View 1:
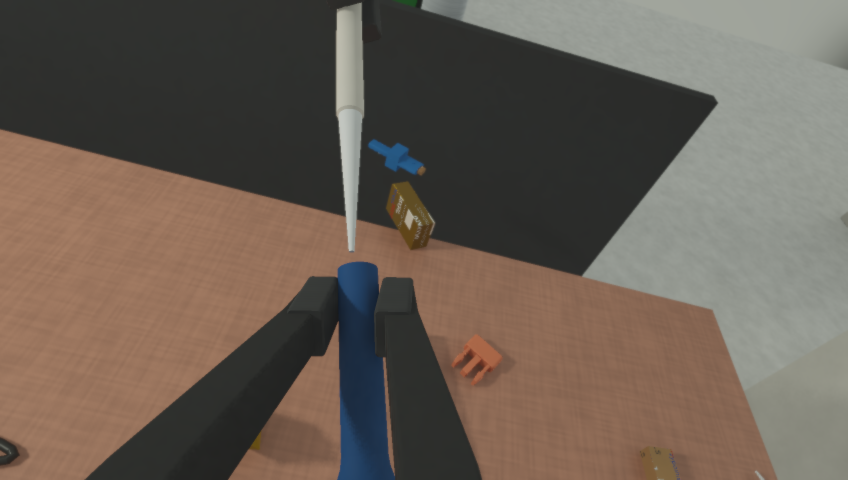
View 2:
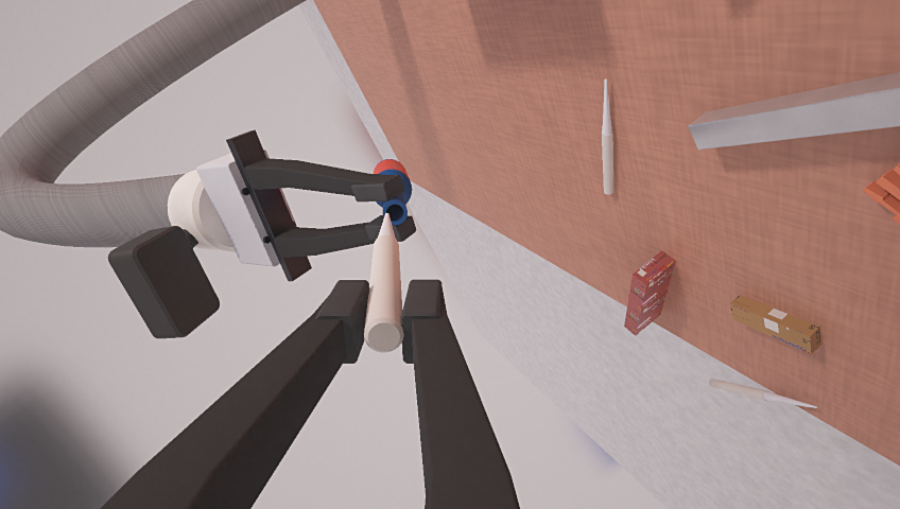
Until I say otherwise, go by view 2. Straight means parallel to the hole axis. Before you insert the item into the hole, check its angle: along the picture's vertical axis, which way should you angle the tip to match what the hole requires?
Down
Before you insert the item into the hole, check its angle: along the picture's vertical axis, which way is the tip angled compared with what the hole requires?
Up
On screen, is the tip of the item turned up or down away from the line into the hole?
up
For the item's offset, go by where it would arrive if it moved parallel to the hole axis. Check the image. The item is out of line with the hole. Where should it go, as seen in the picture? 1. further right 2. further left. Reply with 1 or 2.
1
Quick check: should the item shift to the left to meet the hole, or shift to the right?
It should shift to the right.
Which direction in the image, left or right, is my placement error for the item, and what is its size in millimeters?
Left, 4 mm
